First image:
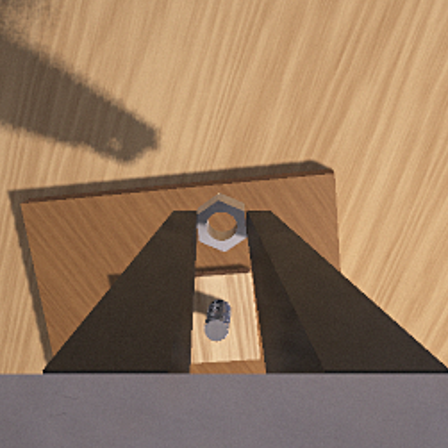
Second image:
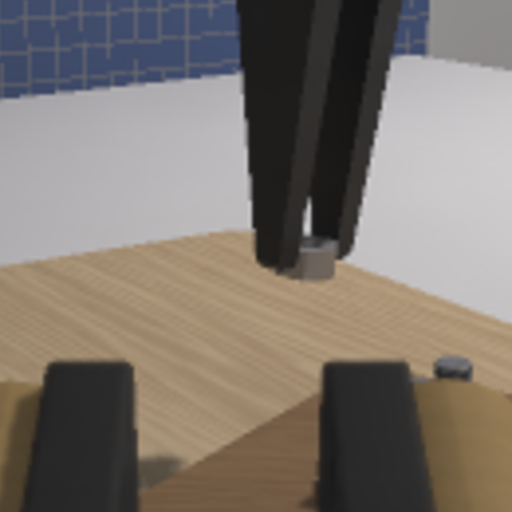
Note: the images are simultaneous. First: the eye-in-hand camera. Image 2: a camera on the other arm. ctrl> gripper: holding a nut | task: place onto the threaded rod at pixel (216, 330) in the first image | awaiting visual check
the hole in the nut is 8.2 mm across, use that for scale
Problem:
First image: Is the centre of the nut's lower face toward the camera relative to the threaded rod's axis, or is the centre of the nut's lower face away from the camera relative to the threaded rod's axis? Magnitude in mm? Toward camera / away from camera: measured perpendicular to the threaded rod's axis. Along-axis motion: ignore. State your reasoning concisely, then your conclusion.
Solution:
The first image: leading end at [222, 217], threaded rod at [216, 330]
The second image: leading end at [303, 272], threaded rod at [453, 361]
Let g be the gap along the axis, d the offset away from the first image's camera, and s the offset to the right in the first image
s ≈ -4.9 mm
In the first image it looks -30.7 mm out along the axis: 0.46 g + 0.89 d + 0.03 s = -30.7
In the second image it looks 17.9 mm out along the axis: 0.95 g - 0.22 d + 0.24 s = 17.9
Solving: g = 10.8 mm, d = -39.9 mm
Answer: Toward, 39.9 mm

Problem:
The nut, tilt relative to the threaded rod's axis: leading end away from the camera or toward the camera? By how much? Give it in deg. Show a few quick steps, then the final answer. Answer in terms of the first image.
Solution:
Leading end at [222, 217]
10 mm back along its center line: [221, 230]
If it were straight, that would be at [219, 228]
The difference has a component of 2.4 px away from the camera
At about 3.66 px/mm, that's 2.4 / 3.66 = 0.7 mm
Its tail end leans asin(0.7 / 10) = 4° that way, so its leading end points toward the camera
Answer: Toward, 4°

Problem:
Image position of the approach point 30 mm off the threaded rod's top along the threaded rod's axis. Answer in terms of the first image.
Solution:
[206, 382]

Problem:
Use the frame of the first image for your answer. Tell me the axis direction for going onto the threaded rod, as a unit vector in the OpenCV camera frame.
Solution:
[0.09, -0.29, 0.95]

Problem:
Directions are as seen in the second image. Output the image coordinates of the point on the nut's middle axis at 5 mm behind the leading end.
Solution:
[305, 250]

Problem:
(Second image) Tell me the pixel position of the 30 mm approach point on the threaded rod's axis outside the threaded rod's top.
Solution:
[459, 217]

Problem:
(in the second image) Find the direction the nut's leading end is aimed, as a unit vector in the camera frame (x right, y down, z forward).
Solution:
[-0.08, 0.94, 0.34]

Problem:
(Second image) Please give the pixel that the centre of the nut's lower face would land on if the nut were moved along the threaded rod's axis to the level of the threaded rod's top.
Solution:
[303, 321]

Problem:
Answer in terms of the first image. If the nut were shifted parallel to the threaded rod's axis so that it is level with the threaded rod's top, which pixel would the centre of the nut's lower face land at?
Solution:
[225, 207]

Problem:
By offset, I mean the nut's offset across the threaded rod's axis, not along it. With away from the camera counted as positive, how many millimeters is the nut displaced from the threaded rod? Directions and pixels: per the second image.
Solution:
24.9 mm
